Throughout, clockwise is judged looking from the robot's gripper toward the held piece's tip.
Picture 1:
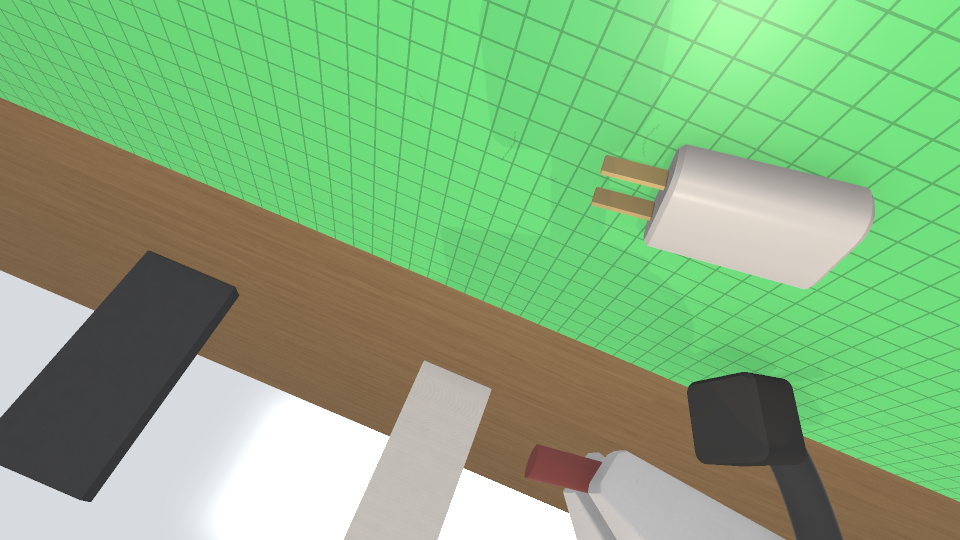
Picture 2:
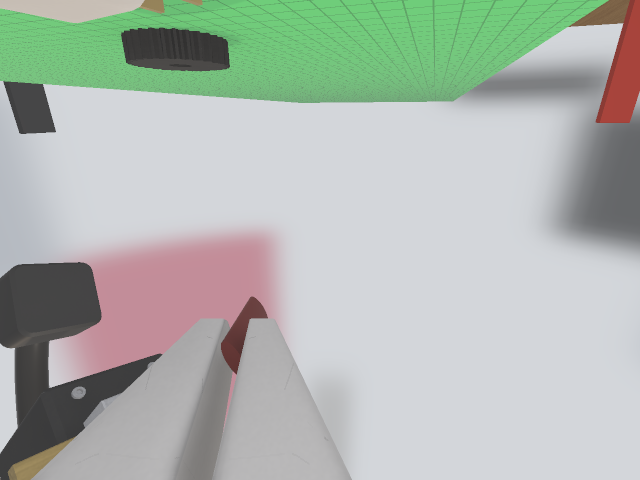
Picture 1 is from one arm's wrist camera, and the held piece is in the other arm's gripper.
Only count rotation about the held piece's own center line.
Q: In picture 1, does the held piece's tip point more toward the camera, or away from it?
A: toward

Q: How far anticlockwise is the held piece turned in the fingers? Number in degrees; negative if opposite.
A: 28
